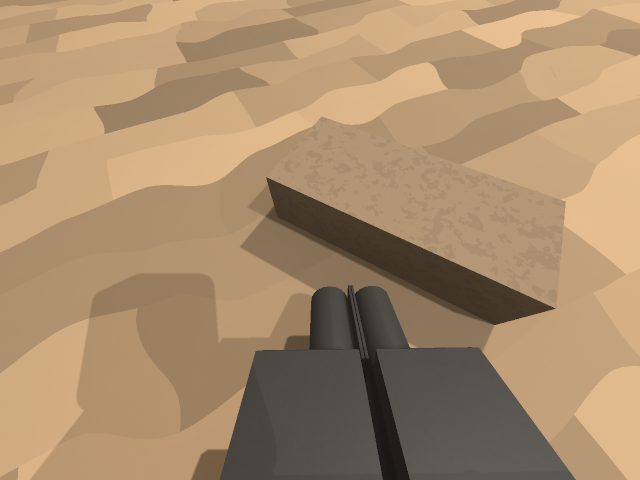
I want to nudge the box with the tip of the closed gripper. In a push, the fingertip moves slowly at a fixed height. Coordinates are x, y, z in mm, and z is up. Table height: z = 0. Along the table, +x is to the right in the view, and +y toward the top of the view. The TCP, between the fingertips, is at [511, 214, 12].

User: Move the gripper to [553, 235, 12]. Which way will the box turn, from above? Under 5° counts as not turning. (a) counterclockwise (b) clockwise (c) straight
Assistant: a

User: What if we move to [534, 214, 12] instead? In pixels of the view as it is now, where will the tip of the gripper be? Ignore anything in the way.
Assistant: [413, 309]

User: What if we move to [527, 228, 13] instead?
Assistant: [390, 271]

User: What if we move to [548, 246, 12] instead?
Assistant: [433, 231]

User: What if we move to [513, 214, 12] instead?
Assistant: [355, 309]

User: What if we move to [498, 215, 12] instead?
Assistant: [313, 306]
